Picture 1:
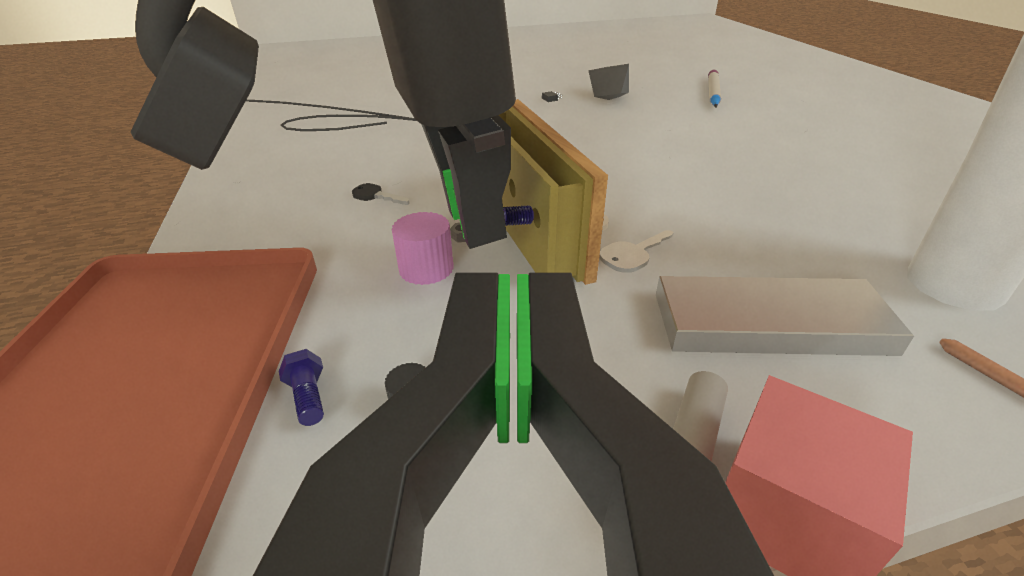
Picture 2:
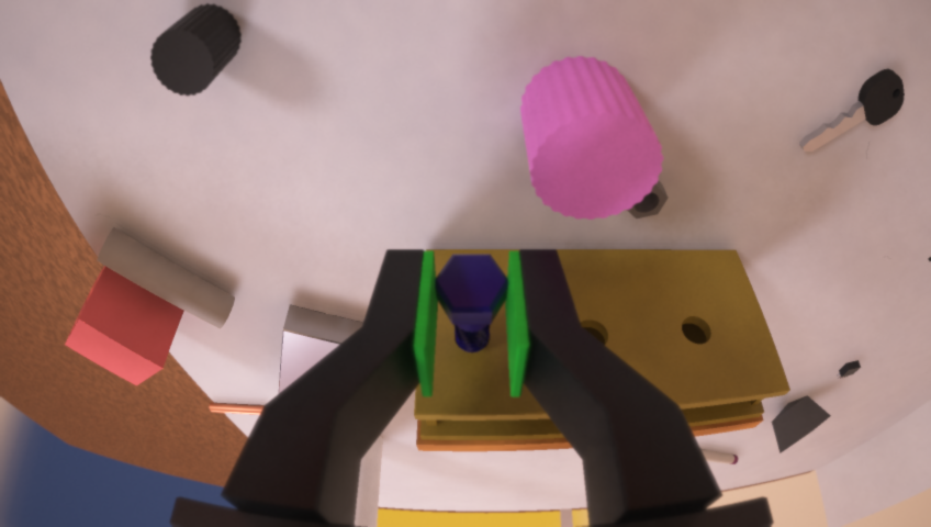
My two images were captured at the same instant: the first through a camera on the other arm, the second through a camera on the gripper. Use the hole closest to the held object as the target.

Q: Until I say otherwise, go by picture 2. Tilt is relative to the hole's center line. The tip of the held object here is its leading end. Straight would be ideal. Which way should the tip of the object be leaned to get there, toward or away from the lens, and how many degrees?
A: Toward the lens, 8°
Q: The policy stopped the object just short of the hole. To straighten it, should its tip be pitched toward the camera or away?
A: Its tip should be pitched toward the camera.
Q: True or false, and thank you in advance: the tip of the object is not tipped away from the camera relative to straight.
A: False
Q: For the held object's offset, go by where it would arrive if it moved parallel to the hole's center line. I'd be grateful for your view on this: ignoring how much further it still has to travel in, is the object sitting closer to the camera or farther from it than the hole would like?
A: closer
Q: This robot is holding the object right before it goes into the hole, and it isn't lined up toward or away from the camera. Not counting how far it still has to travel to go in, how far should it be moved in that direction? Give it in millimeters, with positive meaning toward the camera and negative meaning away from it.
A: -2.6 mm
